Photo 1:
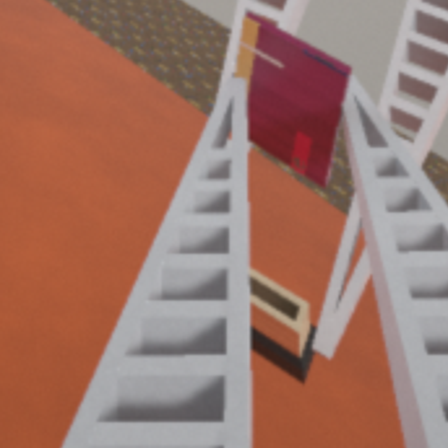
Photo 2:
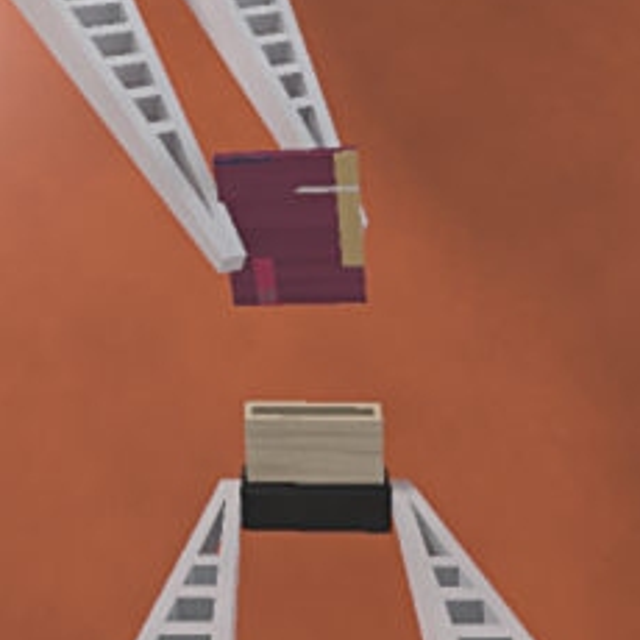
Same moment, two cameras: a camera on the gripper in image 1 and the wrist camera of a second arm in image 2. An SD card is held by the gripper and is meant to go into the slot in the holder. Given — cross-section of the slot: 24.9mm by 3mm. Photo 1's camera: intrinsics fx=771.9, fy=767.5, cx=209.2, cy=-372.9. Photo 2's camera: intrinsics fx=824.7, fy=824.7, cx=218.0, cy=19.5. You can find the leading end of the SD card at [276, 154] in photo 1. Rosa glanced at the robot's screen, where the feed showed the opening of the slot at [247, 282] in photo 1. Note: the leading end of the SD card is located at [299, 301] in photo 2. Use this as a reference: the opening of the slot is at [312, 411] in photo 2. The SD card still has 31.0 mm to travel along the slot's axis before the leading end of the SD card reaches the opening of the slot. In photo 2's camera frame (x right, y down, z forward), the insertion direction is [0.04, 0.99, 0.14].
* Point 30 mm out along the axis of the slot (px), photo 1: [239, 219]
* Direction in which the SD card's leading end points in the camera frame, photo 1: [-0.11, 0.95, 0.30]
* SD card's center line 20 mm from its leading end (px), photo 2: [289, 211]
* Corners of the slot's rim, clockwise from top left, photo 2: [251, 406], [373, 407], [375, 416], [251, 415]
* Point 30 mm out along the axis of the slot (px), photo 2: [308, 271]
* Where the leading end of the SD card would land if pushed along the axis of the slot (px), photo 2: [304, 457]
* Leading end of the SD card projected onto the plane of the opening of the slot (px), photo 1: [280, 221]
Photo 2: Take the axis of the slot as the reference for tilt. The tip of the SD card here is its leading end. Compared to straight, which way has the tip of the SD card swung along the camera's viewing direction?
Away from the camera
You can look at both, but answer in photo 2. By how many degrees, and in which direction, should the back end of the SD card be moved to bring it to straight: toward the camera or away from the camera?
16°, away from the camera
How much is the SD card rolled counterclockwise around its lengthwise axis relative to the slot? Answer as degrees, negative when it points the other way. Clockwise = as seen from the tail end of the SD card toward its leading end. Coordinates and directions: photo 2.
-2
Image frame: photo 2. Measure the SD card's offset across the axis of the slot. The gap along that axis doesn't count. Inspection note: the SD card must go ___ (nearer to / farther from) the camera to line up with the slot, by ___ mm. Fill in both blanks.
Farther from, 14.3 mm
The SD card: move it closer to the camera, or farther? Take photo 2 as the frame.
Farther
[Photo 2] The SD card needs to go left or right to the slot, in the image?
Right
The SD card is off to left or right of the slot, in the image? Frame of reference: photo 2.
Left
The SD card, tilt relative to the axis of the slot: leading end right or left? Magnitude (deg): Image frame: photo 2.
Right, 3°
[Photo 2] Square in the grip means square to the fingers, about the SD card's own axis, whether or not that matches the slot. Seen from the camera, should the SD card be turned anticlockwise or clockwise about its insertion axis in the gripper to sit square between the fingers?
Anticlockwise
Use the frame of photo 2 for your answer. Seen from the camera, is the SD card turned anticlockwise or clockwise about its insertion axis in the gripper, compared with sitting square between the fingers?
Clockwise
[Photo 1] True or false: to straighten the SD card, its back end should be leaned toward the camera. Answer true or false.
true
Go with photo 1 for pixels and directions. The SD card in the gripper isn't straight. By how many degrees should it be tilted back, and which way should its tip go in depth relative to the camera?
12°, tip away from the camera
